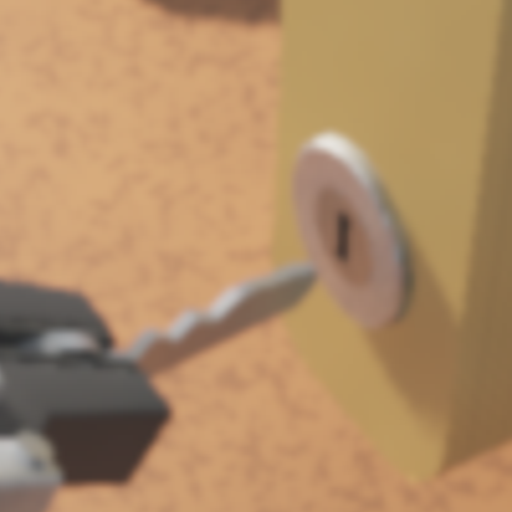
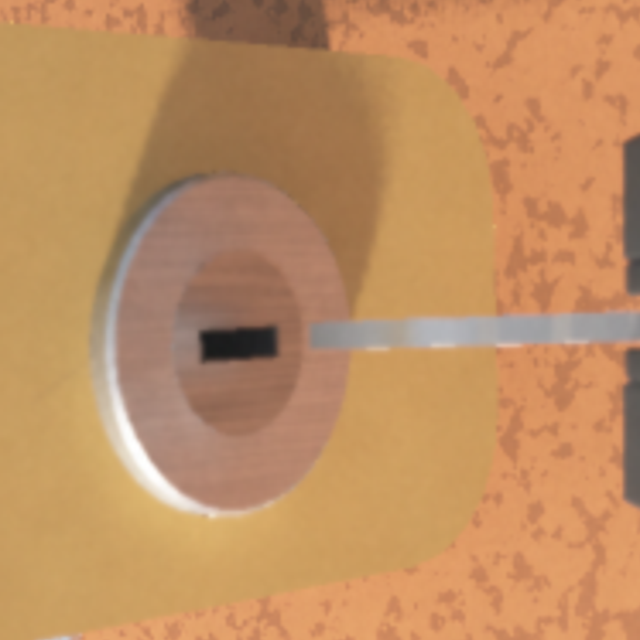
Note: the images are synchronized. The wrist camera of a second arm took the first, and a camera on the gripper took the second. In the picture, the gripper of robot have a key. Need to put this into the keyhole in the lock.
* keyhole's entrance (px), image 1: (343, 236)
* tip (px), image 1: (312, 272)
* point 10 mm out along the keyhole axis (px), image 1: (277, 264)
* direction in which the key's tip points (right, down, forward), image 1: [0.86, -0.44, 0.25]
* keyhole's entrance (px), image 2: (239, 344)
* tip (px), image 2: (320, 336)
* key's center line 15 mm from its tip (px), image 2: (485, 331)
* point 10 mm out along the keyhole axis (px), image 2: (339, 345)
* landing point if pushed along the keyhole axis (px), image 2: (274, 336)
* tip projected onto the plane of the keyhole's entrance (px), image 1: (343, 259)
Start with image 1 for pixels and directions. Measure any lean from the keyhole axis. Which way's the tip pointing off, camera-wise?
Toward the camera.
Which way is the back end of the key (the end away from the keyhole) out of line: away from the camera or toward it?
Away from the camera
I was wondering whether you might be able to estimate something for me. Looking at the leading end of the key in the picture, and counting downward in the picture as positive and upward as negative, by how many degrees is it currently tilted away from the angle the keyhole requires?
-3°
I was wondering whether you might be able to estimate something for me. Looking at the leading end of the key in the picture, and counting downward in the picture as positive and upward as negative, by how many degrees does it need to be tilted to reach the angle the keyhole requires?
+3°
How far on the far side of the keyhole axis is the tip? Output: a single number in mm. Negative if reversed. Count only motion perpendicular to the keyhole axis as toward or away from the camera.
+3
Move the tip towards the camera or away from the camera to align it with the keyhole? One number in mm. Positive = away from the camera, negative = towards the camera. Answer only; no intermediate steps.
-3
